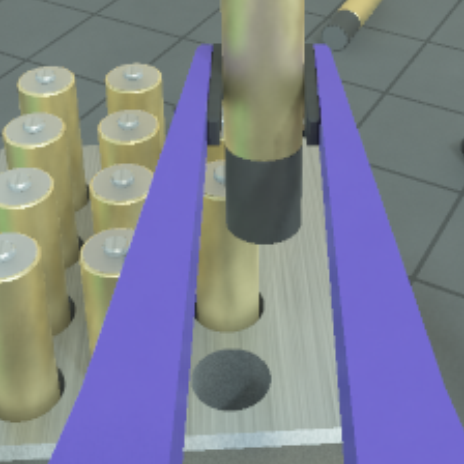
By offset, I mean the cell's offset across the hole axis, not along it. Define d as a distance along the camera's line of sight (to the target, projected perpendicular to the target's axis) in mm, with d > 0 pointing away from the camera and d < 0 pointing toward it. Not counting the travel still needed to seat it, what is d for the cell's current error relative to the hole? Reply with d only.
-2

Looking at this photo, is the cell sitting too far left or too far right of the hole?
It's sitting too far right.

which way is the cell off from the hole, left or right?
right

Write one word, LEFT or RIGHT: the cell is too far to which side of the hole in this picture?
RIGHT

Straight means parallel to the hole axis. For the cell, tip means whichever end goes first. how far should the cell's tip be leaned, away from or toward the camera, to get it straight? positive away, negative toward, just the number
+3°
